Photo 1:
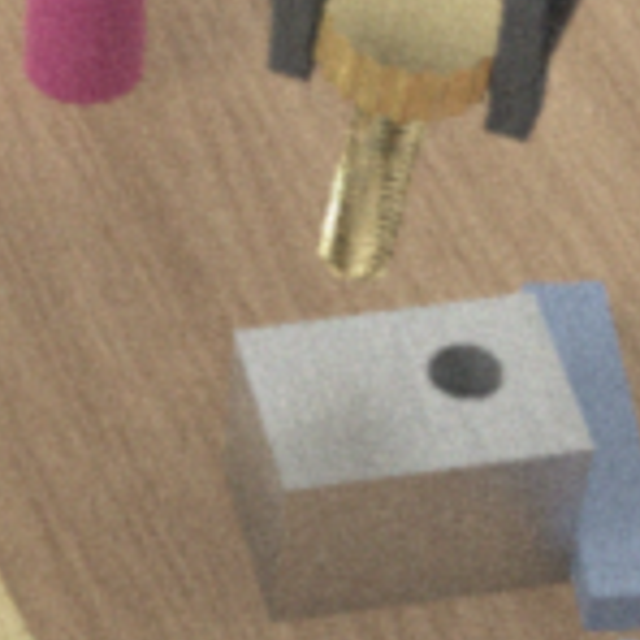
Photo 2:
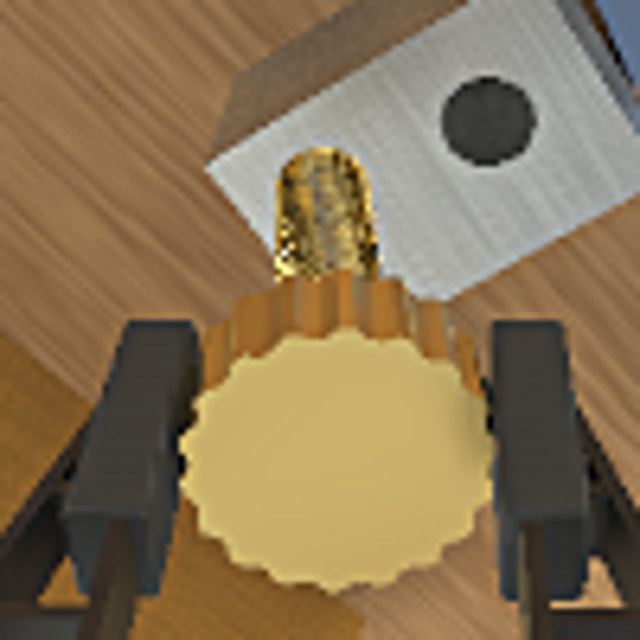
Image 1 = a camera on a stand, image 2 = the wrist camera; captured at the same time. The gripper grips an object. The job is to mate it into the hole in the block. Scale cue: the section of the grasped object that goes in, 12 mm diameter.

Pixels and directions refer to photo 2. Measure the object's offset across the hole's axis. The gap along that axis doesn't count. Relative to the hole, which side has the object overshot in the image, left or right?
Left
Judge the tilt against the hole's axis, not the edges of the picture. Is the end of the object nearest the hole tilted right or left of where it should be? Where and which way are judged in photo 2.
left
